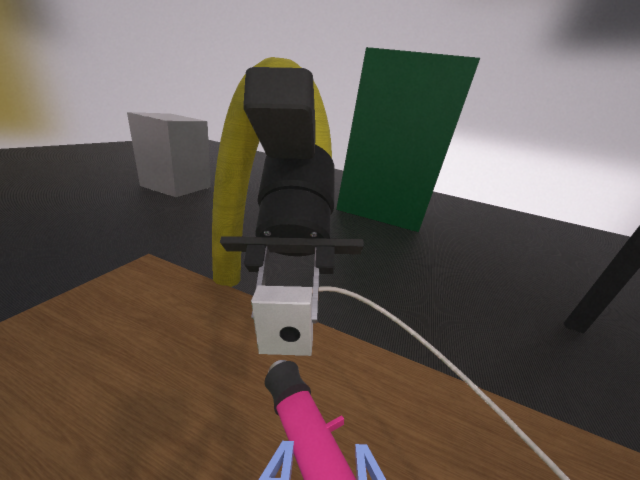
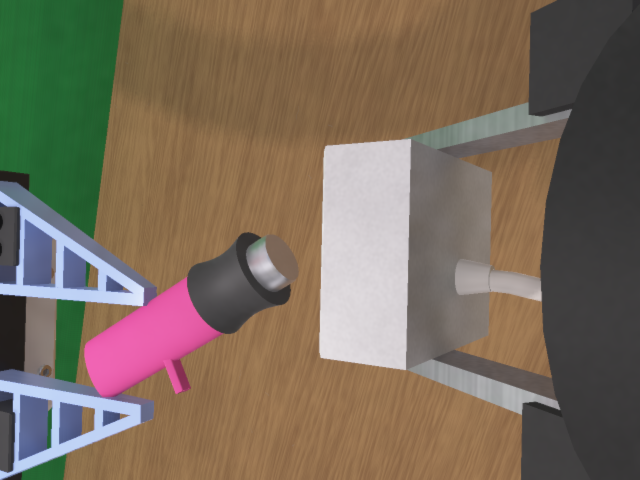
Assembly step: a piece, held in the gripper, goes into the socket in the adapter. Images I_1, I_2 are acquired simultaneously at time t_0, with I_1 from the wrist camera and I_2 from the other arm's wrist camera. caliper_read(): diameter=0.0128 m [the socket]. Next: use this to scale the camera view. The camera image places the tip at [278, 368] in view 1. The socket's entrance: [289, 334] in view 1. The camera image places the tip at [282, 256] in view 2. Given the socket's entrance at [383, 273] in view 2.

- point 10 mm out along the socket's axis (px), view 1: [287, 347]
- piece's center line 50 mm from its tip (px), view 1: [321, 460]
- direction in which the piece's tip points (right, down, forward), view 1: [-0.47, -0.31, 0.83]
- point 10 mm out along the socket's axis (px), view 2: [341, 270]
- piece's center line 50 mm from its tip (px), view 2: [136, 347]
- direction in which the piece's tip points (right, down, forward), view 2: [0.79, -0.48, -0.38]
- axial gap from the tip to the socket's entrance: 26 mm
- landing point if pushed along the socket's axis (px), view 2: [382, 260]
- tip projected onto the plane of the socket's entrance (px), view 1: [285, 333]

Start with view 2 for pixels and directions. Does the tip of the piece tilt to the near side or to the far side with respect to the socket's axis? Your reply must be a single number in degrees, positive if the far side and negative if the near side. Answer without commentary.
4

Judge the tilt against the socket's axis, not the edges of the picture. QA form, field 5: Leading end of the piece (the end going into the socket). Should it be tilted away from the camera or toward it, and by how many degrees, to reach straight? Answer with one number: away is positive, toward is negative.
-4°

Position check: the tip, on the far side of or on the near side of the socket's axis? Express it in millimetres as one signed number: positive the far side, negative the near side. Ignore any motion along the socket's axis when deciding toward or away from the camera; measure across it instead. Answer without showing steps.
-1

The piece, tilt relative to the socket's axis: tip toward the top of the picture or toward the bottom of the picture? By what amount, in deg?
up, 30°

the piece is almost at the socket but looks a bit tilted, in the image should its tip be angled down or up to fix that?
its tip should be angled down.

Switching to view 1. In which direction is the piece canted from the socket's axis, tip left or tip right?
left

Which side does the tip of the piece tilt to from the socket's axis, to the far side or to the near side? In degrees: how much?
far side, 12°
